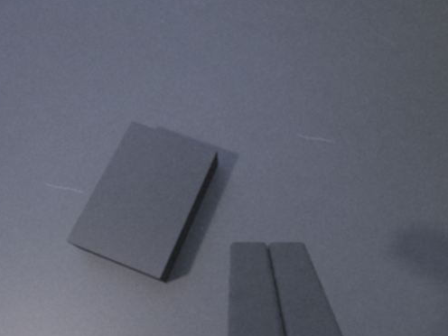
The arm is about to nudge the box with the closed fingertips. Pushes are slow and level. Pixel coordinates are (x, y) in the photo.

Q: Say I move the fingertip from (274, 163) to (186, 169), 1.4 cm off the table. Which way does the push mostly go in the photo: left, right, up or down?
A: left

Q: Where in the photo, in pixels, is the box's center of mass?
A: (148, 199)

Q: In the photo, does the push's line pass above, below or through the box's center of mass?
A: Above it

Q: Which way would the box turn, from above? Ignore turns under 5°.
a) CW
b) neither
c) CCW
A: c
